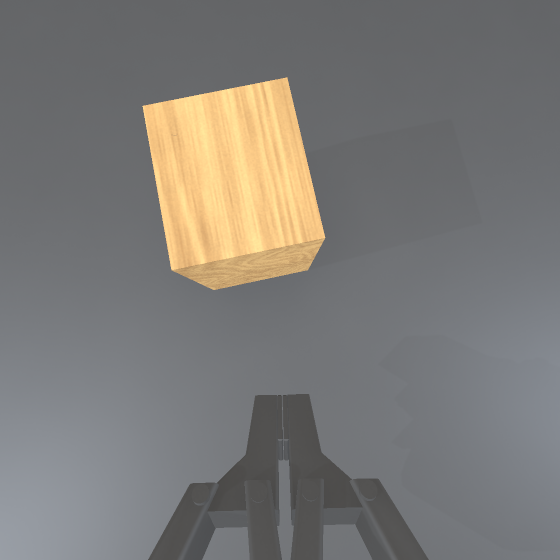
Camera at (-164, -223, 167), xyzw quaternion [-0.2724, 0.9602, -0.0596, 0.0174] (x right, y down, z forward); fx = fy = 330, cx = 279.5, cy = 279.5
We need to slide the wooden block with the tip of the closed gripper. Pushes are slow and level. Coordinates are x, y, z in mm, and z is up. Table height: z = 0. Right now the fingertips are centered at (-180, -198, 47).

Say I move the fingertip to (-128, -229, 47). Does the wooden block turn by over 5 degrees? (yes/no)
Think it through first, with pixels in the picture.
The push goes from (282, 406) to (205, 253).
In the picture, it goes mostly up.
The center of mass is at (242, 205). Projected to the push's height, it's at (238, 192).
The push's line passes left of the center of mass.
Pushing up, left of the center of mass, turns it clockwise.
Answer: yes

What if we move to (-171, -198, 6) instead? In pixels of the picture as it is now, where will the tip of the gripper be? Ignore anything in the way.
(264, 372)

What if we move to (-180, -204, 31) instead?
(289, 382)

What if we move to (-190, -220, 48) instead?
(338, 365)

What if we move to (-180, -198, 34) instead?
(281, 397)

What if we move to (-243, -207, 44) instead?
(450, 480)
